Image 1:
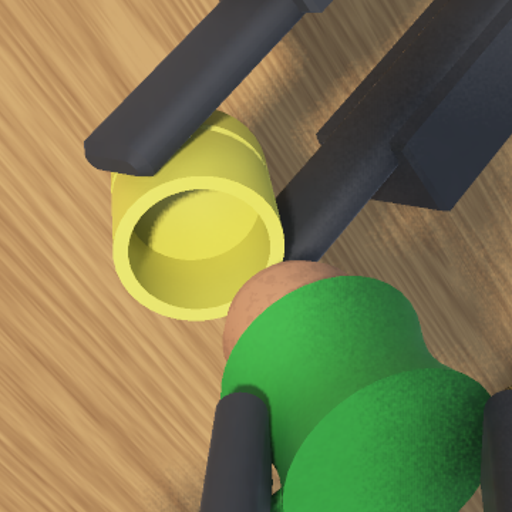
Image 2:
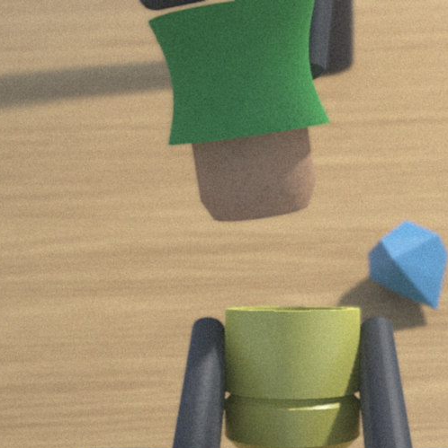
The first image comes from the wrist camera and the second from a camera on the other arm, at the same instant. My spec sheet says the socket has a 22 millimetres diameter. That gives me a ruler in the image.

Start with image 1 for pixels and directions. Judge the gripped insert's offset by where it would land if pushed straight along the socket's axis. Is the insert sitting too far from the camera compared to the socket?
Yes
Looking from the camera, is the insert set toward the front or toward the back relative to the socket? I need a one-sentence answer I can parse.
It is set toward the back.
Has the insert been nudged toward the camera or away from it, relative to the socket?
Away from it
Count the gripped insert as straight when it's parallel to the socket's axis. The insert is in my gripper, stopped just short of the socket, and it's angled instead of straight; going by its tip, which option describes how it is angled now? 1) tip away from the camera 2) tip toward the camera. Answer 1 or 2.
2
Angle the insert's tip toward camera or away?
away
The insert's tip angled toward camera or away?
toward
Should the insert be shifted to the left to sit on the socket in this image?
Yes
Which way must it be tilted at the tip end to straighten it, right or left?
right
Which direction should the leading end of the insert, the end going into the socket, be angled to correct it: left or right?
right
